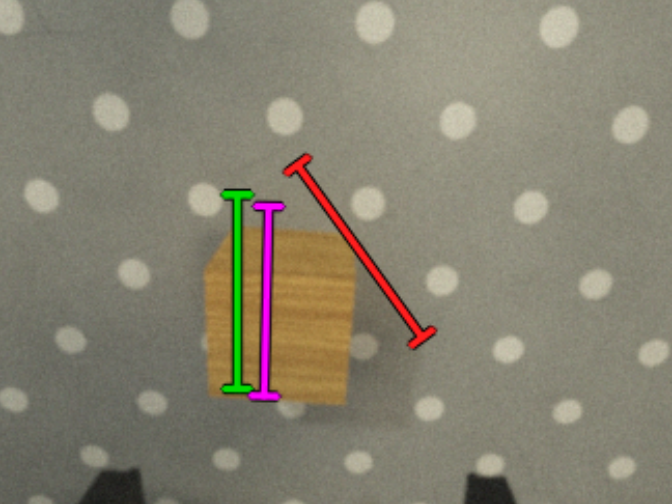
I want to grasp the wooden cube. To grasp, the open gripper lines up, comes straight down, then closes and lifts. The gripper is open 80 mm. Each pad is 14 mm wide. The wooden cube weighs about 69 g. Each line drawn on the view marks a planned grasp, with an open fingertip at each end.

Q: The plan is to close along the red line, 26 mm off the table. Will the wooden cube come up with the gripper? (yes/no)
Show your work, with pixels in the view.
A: Open fingertips: [297, 165] and [422, 337]
Way in: clear.
The fingers overlap it by 23 mm from their tips.
They only catch its edge, so the first finger pushes it aside.
Answer: no
